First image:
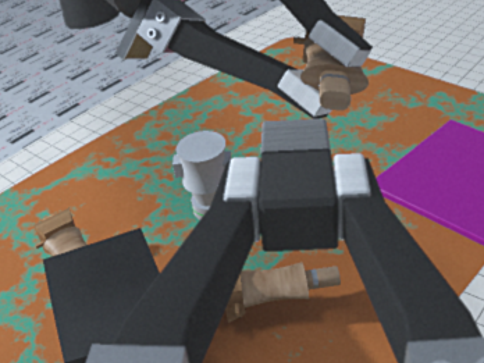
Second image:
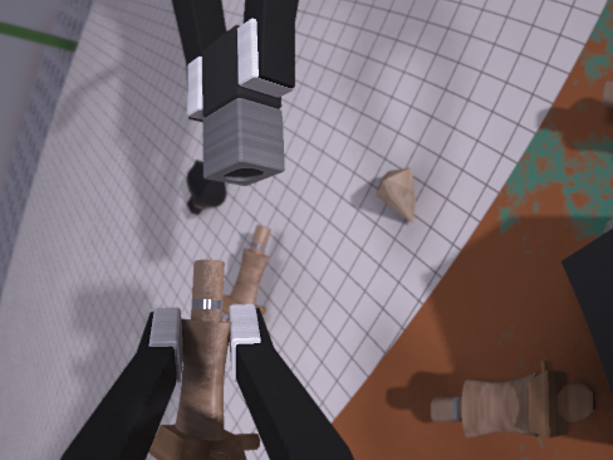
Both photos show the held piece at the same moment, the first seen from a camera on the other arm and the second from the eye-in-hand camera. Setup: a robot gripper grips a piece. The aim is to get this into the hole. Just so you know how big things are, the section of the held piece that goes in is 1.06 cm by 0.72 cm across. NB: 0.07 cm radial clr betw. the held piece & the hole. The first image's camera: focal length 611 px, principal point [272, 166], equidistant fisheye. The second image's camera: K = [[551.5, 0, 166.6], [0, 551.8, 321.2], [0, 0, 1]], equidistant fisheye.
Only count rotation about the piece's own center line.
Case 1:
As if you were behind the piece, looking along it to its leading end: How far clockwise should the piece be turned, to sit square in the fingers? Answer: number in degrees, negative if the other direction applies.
-26
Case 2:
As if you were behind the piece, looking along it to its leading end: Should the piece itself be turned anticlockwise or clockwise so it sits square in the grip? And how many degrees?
anticlockwise, 26 degrees
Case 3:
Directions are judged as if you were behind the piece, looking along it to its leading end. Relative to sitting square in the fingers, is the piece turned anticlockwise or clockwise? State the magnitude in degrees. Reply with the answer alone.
clockwise, 26 degrees
